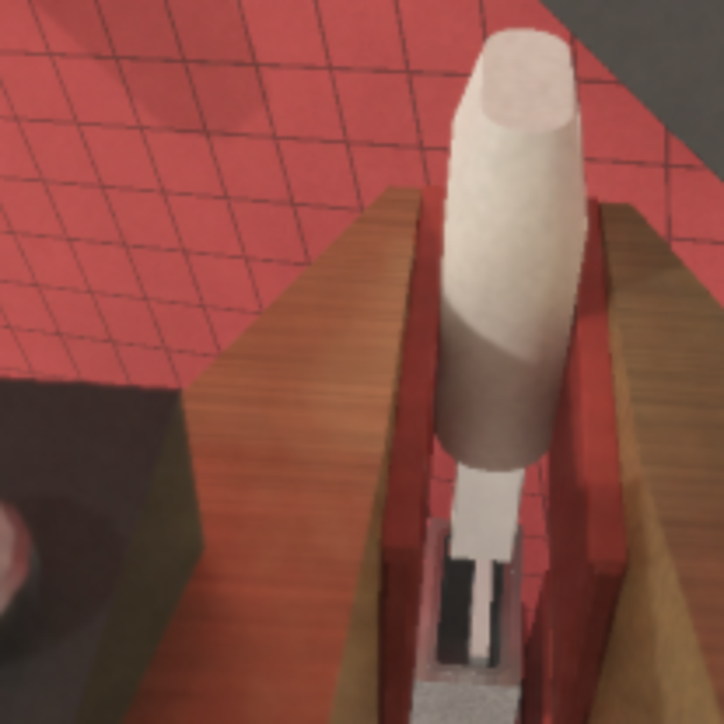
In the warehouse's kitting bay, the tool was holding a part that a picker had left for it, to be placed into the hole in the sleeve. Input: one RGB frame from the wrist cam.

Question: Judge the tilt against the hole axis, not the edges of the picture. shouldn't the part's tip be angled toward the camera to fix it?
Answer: yes

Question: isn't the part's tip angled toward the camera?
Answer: no

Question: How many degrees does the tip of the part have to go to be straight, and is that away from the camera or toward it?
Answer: 3°, toward the camera

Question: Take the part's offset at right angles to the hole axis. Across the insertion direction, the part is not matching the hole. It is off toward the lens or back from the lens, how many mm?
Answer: Back from the lens, 1.5 mm.
